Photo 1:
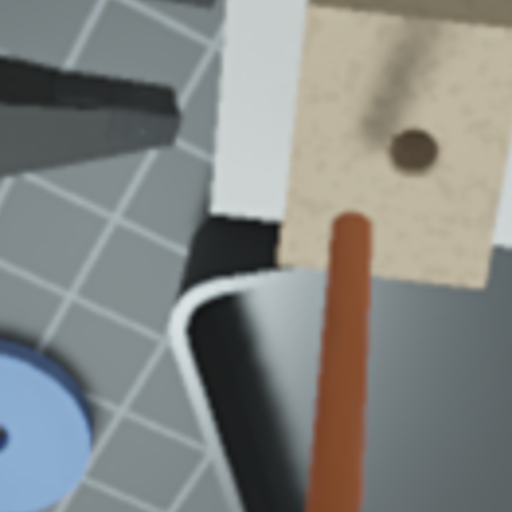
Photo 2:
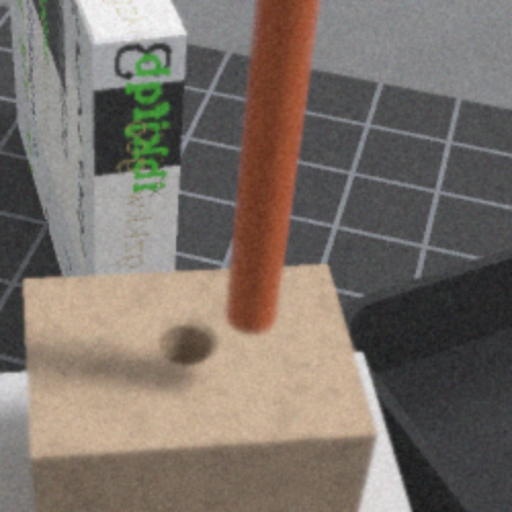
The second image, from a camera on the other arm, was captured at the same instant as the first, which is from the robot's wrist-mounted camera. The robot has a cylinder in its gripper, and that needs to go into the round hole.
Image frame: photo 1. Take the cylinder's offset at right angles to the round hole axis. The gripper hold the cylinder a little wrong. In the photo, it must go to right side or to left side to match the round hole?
Right side

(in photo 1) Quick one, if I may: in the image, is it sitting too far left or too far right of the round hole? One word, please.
left

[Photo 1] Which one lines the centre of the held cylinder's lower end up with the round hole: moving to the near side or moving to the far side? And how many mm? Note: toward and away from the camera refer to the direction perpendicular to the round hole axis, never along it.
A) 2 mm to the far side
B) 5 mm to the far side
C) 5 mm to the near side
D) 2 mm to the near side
C

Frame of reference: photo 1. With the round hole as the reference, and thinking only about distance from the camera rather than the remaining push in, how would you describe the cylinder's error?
Further from the camera than the target
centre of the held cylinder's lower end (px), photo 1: x=351, y=229
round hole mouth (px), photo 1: x=414, y=152
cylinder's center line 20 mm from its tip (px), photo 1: x=345, y=335
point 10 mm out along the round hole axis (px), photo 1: x=414, y=197
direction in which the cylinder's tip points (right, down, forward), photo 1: [0.05, -0.50, 0.86]
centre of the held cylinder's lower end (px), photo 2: x=250, y=316
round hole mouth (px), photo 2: x=185, y=341
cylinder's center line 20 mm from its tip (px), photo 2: x=269, y=154
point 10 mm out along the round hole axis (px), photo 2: x=190, y=273
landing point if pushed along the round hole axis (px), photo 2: x=242, y=383
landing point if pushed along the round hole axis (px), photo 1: x=354, y=184
